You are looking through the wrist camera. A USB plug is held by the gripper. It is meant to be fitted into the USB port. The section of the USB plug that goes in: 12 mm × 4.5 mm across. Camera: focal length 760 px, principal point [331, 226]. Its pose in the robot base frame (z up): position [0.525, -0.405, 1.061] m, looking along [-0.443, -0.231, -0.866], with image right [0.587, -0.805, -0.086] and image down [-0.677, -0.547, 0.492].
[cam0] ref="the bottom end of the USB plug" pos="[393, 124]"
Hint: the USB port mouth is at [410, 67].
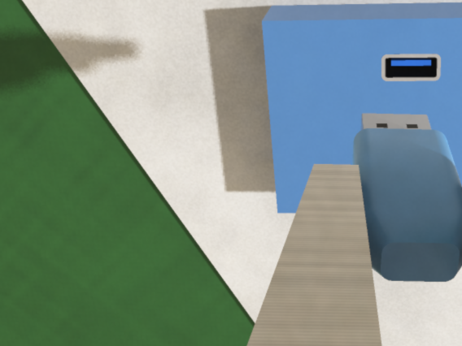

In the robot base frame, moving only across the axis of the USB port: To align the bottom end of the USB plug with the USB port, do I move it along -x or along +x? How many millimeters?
-x, 2 mm
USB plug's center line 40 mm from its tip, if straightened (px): [389, 234]
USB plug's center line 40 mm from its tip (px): [415, 240]
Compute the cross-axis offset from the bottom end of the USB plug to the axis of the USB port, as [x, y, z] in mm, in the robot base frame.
[-1.7, -5.7, 0.0]
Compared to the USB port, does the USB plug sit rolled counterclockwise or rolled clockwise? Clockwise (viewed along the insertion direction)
clockwise
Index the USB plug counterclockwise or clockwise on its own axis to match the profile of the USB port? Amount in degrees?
counterclockwise, 3.8°
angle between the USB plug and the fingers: 0.0°
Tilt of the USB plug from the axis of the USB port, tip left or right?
left
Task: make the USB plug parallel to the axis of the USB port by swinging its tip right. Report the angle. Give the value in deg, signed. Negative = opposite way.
5.2
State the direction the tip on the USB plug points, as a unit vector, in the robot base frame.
[-0.04, 0.09, -1.00]
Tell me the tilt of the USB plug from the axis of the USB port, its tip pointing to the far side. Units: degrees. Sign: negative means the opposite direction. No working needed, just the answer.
-1.5
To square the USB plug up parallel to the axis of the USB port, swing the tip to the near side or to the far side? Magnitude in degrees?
far side, 1.5°
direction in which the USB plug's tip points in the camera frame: [-0.01, -0.51, 0.86]
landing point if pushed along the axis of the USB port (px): [396, 47]
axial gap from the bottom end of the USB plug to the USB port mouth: 49 mm
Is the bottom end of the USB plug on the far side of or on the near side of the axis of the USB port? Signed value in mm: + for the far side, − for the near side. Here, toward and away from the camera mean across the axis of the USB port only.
-5
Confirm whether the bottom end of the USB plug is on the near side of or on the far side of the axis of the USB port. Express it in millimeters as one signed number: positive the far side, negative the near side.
-5
